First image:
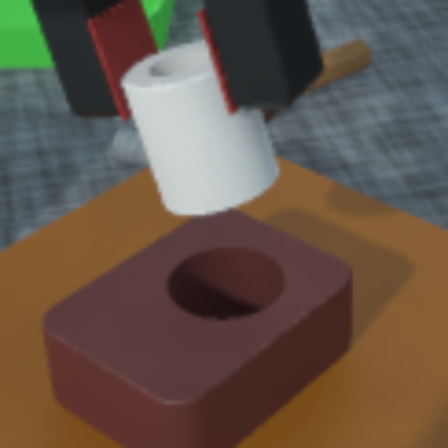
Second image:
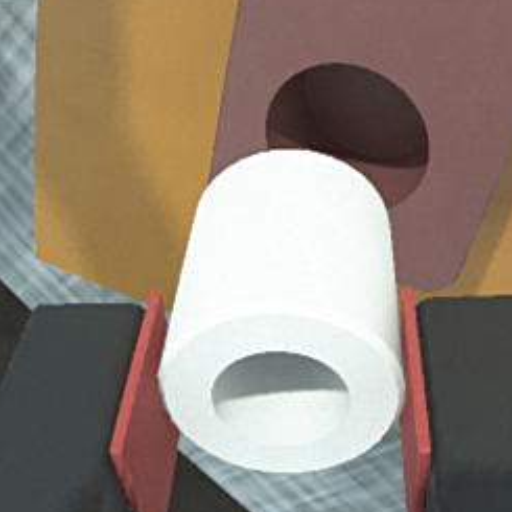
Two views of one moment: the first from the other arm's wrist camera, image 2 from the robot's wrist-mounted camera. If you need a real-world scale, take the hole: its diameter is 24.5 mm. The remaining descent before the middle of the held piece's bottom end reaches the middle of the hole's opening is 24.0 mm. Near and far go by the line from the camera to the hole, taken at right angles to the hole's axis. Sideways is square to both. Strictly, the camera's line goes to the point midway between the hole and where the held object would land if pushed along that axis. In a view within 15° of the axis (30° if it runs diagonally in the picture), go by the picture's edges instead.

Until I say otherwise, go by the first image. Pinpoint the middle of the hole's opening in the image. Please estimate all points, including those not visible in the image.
(226, 281)
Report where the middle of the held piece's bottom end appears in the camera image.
(221, 185)
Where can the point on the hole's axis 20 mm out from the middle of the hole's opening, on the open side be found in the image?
(221, 202)
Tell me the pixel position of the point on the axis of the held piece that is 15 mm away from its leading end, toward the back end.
(199, 117)
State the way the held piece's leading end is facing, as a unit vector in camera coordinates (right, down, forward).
[0.24, 0.88, 0.40]
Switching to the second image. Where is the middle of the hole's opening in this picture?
(345, 142)
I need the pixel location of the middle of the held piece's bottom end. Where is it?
(291, 235)
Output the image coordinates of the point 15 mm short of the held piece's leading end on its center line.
(286, 319)
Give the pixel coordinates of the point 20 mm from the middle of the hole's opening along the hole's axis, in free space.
(301, 216)
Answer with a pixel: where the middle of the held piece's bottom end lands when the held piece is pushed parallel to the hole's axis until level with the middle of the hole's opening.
(345, 144)
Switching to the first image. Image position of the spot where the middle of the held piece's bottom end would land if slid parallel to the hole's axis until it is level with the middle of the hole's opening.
(226, 281)
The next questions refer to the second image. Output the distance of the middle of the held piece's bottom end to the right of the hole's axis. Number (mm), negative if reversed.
0.2
